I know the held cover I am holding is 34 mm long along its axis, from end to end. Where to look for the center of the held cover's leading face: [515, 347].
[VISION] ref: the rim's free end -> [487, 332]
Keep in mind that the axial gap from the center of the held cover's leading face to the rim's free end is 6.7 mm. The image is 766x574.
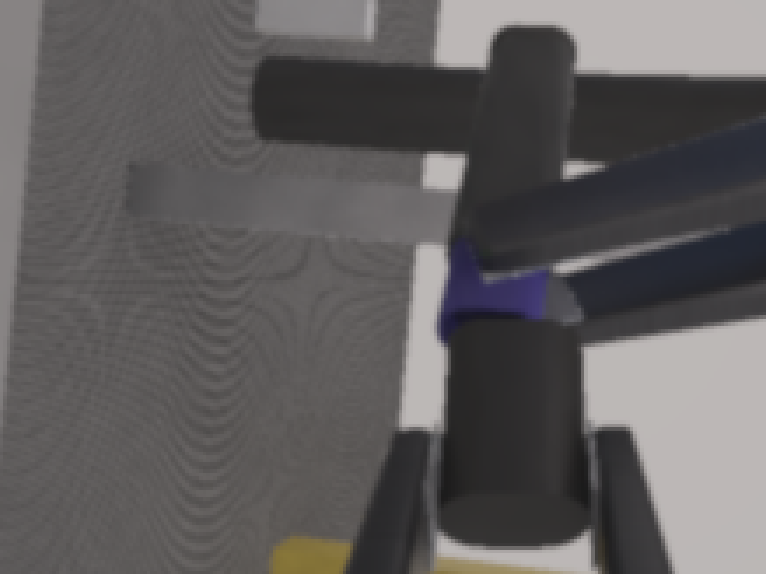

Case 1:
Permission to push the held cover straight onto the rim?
Not yet. Swing the held cover's tail end 6° left and 7° towards the camera, pivoting on its leading end. Shift the held cover 5.1 mm left and 3.7 mm away from the camera. Then slide it straight on.

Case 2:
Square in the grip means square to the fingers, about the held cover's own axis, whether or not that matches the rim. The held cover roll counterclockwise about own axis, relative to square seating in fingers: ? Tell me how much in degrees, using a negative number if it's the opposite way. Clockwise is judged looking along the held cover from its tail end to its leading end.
-1

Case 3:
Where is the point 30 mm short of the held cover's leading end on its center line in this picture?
[513, 499]

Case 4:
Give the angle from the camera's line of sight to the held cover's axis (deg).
51°

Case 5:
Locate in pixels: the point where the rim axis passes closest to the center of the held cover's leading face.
[483, 358]

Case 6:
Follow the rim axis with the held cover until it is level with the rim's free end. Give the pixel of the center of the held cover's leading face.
[518, 321]

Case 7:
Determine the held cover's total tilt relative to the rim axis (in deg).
9°
